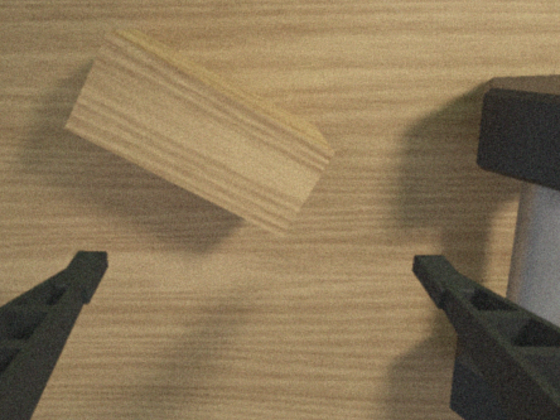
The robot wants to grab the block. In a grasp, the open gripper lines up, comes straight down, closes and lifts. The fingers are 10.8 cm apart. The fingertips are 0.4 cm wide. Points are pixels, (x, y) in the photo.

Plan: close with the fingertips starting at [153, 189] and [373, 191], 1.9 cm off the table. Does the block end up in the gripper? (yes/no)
no
